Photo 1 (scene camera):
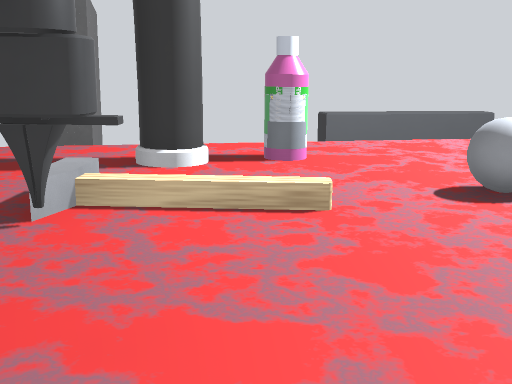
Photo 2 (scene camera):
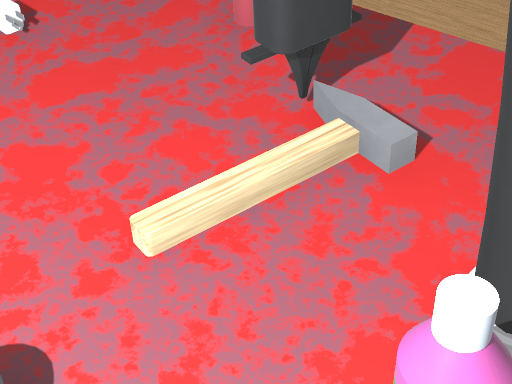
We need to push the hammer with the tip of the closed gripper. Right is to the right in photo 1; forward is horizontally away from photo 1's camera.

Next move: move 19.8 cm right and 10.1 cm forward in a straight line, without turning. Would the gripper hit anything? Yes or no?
Yes
